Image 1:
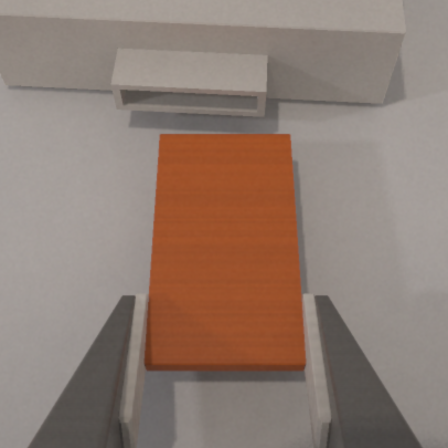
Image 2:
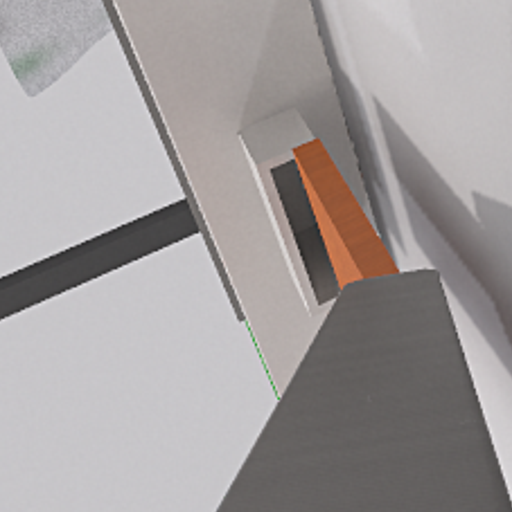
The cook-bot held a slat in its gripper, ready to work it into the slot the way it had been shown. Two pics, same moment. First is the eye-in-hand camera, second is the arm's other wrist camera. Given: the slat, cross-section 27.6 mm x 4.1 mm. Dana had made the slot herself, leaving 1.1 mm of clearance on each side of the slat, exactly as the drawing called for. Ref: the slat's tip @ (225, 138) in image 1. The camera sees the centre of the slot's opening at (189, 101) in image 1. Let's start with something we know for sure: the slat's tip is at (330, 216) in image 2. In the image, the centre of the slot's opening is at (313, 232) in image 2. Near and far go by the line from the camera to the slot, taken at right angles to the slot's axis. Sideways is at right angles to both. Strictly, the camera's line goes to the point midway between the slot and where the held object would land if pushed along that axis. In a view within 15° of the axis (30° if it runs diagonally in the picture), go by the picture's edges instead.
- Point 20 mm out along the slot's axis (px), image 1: (180, 183)
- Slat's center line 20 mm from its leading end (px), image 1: (225, 225)
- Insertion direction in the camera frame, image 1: [0.06, -0.81, 0.58]
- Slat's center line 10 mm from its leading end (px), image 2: (351, 255)
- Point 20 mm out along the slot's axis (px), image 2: (359, 315)
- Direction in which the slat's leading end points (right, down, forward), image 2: [-0.37, -0.40, 0.84]
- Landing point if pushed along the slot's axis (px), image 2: (313, 187)
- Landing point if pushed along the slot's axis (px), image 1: (227, 108)

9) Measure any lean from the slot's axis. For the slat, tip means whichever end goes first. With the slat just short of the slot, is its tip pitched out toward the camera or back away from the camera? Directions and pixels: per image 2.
Back away from the camera

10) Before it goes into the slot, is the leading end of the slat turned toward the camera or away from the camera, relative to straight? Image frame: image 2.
away

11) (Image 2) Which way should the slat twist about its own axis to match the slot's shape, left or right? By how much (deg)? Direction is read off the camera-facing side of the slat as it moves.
0°

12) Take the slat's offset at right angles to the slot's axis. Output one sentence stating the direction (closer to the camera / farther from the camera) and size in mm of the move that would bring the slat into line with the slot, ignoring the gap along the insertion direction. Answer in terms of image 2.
Move it 8 mm farther from the camera.

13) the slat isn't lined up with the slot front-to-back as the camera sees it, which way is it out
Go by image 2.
forward, toward the camera
